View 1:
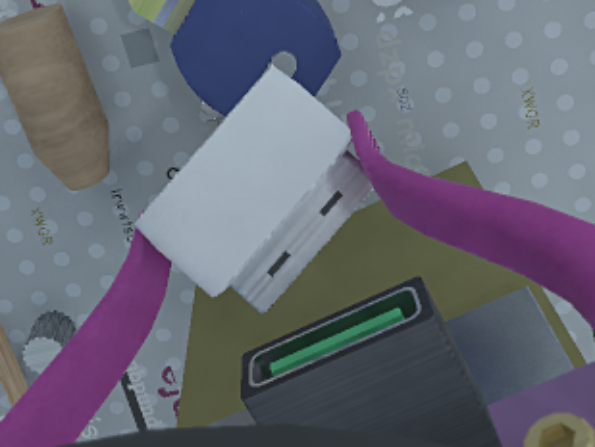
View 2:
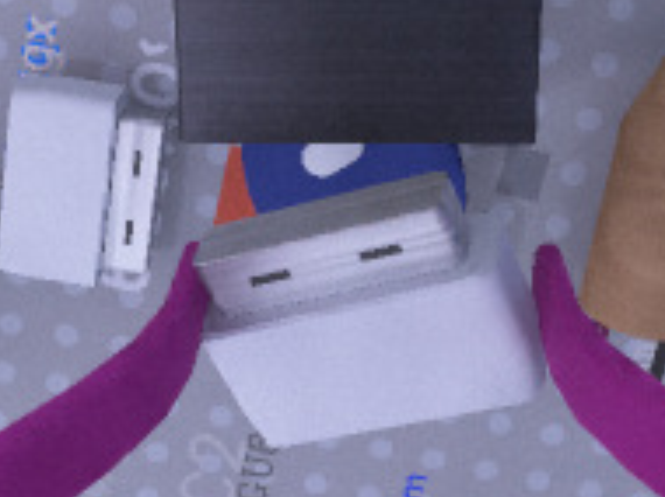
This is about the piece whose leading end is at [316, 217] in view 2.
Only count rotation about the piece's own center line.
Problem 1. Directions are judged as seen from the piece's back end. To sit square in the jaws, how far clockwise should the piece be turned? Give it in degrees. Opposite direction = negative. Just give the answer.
9
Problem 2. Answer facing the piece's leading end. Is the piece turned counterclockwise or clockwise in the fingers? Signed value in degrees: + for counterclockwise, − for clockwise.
-9
